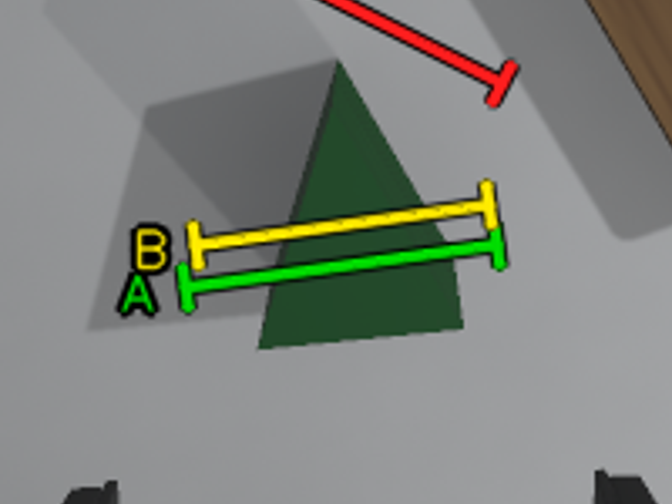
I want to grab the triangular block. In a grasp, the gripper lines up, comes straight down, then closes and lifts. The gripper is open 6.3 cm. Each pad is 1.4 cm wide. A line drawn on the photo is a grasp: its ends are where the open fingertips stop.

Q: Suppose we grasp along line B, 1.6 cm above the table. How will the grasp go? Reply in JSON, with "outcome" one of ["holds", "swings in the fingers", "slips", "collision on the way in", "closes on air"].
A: {"outcome": "holds"}
